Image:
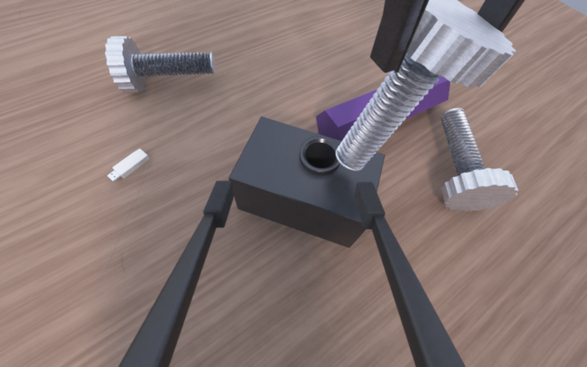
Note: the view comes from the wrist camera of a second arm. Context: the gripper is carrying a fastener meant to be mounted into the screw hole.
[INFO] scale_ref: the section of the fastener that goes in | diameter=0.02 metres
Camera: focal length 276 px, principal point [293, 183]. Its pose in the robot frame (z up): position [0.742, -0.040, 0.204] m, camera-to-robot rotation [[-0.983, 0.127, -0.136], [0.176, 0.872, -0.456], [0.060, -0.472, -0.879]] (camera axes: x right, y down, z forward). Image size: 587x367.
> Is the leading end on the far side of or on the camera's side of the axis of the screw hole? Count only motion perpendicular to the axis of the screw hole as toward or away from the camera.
Camera's side
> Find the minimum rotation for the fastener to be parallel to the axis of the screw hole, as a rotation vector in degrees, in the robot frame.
[-5, 17, 0]
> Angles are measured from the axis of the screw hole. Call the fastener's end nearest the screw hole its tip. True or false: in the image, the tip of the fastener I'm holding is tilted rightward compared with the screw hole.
False
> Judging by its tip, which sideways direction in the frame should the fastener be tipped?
Right
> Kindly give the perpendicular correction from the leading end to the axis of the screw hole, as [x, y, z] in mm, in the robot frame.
[12.5, -14.3, 0.0]
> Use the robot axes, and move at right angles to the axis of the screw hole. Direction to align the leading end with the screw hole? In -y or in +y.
-y
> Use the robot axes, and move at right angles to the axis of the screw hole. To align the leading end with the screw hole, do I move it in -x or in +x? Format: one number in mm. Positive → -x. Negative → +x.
-12.5
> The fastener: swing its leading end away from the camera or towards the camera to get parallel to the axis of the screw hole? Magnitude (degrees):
Away, 13.3°
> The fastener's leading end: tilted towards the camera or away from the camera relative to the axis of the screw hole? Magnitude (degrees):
Towards, 13.3°
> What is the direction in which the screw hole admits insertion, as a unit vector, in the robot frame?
[0.00, 0.00, -1.00]
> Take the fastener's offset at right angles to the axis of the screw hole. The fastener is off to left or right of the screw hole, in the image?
Right
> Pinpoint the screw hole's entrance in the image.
[321, 153]
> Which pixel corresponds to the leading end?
[349, 158]
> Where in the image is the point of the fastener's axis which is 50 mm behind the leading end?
[401, 91]
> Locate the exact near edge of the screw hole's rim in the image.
[316, 165]
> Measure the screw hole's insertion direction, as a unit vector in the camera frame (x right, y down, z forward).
[-0.06, 0.47, 0.88]
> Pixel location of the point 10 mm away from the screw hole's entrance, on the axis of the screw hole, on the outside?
[323, 144]
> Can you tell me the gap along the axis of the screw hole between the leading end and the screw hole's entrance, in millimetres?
12.7 mm
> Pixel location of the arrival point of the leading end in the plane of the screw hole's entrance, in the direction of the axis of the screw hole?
[344, 169]
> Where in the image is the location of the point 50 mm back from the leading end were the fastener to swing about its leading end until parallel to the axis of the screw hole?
[376, 96]
